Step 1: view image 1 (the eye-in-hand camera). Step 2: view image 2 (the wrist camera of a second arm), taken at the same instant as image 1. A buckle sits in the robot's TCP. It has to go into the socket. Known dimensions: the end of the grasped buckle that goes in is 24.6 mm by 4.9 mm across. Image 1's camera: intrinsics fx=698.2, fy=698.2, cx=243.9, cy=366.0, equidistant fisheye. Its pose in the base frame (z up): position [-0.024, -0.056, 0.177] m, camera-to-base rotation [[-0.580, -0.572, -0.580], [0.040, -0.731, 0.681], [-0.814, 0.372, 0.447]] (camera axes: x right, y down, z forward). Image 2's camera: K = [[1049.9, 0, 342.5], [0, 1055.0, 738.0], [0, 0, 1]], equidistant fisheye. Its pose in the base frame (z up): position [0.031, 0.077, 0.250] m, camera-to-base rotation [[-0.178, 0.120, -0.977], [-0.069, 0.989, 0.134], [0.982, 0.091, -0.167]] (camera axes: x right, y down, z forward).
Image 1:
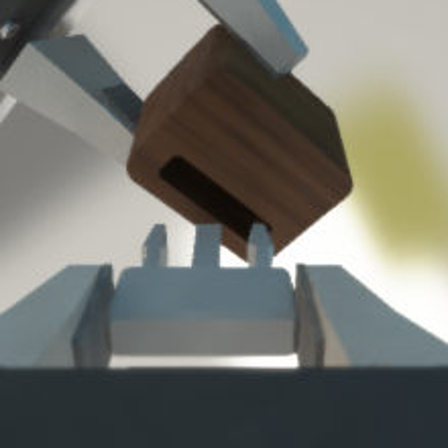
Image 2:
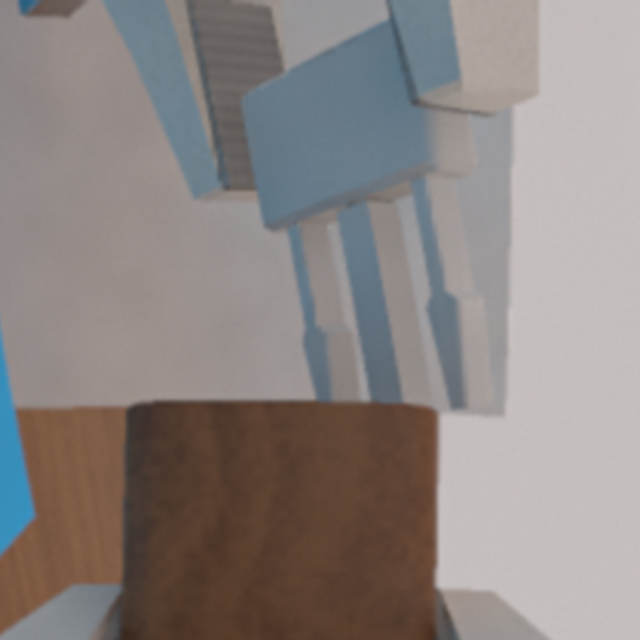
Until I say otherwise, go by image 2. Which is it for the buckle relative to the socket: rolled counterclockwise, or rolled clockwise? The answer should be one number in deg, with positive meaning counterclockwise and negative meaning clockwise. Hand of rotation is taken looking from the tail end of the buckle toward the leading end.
42

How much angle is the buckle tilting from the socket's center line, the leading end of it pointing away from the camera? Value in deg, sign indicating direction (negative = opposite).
10

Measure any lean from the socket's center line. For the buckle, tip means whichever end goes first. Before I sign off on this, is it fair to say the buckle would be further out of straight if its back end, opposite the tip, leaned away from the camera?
No

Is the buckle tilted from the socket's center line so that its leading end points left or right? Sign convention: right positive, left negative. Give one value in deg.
11

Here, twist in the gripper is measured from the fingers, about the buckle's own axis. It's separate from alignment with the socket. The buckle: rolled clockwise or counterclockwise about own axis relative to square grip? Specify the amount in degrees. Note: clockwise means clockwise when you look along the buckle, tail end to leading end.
0°

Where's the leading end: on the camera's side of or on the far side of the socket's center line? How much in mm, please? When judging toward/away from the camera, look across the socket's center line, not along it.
3.4 mm to the far side
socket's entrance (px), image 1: (216, 201)
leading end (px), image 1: (209, 234)
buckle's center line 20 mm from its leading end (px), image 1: (206, 274)
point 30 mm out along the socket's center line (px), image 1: (211, 298)
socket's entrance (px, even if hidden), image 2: (354, 434)
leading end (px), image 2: (404, 418)
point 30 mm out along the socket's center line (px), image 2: (359, 180)
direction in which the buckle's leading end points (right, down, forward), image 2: [0.17, 0.94, 0.28]
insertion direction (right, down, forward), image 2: [-0.02, 0.99, 0.13]
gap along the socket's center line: 2.6 mm
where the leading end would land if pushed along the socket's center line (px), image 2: (404, 440)
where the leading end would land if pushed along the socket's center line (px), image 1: (209, 227)
